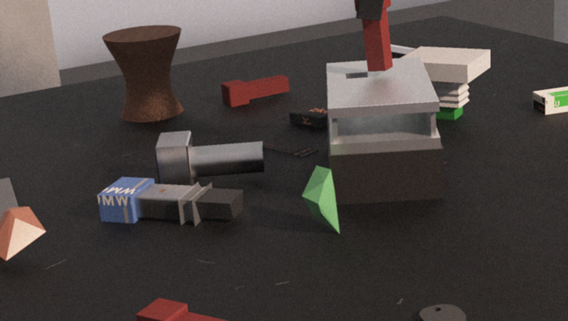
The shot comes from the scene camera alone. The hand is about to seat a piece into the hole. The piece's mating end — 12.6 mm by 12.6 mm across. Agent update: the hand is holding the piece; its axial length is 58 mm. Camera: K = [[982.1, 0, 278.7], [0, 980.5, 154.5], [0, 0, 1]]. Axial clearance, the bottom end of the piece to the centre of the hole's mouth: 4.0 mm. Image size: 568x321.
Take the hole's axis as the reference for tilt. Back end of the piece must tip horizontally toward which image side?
Right
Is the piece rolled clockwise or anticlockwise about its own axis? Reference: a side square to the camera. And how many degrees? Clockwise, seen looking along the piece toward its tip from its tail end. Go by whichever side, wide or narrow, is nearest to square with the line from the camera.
25° clockwise
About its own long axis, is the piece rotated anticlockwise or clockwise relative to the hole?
Clockwise
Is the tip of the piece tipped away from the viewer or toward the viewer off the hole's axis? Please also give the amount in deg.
3° toward
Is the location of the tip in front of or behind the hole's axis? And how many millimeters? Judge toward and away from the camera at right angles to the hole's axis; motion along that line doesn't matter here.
Hard to tell from this view: somewhere between 5.0 mm in front and 7.0 mm behind. A closer look or another angle would help.
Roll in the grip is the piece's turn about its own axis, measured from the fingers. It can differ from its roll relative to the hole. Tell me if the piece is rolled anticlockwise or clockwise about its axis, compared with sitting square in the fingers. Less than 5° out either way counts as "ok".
Clockwise
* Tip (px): (380, 69)
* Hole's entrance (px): (356, 75)
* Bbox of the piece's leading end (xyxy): [368, 67, 392, 71]
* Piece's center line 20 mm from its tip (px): (377, 39)
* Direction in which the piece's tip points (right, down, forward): [0.14, 0.95, 0.26]
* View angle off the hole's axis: 76°
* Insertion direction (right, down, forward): [0.08, 0.94, 0.32]
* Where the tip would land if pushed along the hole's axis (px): (380, 75)
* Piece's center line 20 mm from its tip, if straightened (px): (379, 39)
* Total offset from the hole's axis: 16.2 mm
